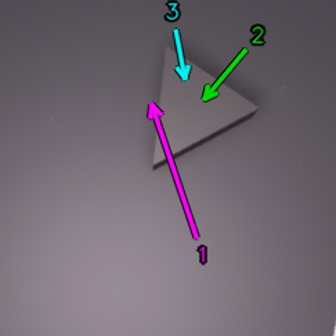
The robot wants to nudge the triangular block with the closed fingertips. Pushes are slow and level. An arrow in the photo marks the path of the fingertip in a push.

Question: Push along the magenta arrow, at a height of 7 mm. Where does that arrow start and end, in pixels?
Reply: From (196, 236) to (151, 105)

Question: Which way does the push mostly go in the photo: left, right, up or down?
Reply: up

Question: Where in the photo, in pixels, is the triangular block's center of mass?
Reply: (191, 111)

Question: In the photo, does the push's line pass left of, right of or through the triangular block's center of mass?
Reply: Left of it

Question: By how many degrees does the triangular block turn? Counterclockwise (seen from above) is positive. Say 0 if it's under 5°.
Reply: -75
